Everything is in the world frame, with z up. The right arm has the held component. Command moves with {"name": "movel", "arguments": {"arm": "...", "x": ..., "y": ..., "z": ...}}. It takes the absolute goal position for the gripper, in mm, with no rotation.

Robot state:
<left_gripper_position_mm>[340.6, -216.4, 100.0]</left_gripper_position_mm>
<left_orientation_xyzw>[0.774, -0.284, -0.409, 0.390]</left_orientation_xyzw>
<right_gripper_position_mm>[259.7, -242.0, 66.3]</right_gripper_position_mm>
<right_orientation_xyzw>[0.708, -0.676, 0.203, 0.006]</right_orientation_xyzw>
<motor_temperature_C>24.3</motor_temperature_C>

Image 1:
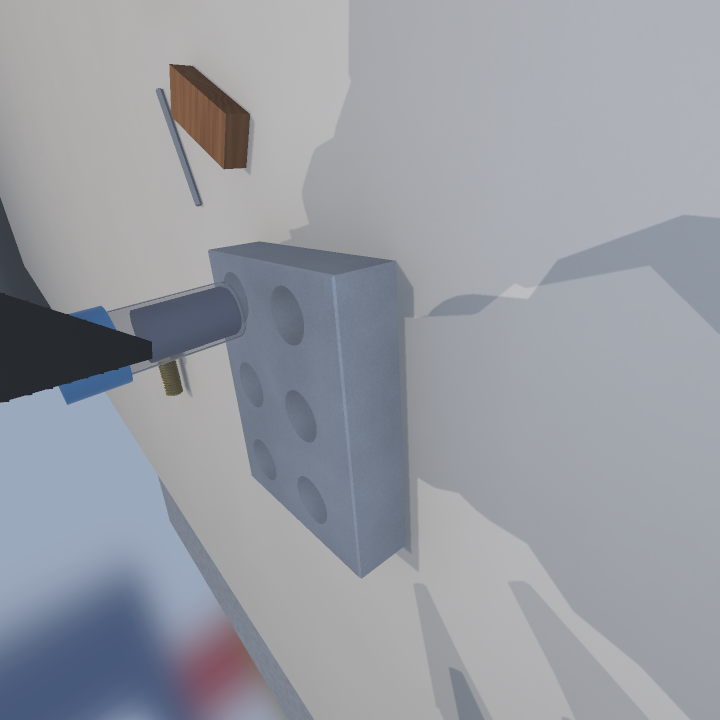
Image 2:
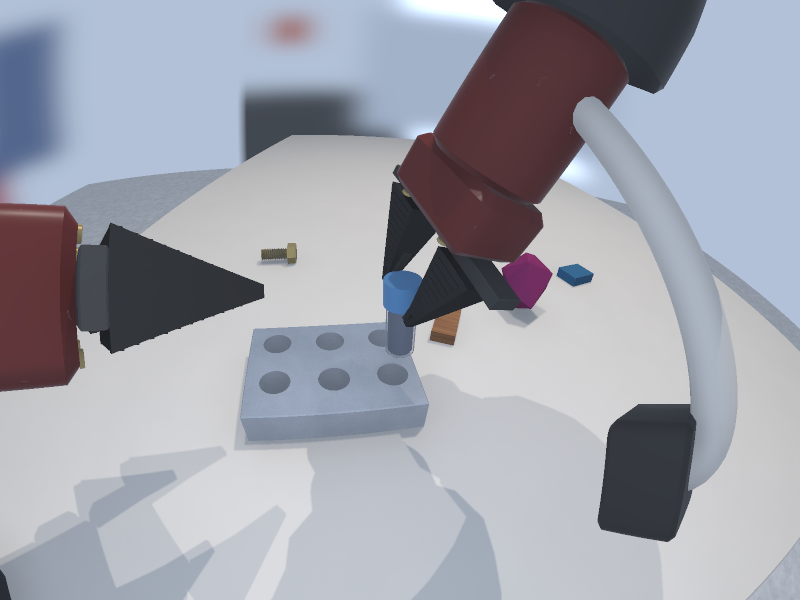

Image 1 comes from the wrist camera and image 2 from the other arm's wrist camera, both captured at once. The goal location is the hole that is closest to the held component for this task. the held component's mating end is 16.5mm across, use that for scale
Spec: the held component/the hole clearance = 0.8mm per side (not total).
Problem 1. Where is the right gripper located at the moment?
[259.7, -242.0, 66.3]
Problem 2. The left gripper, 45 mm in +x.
{"name": "movel", "arguments": {"arm": "left", "x": 385.6, "y": -216.4, "z": 100.0}}
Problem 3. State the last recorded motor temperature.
24.3 C
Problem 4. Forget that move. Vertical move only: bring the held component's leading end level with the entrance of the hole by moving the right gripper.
{"name": "movel", "arguments": {"arm": "right", "x": 259.7, "y": -242.0, "z": 53.0}}
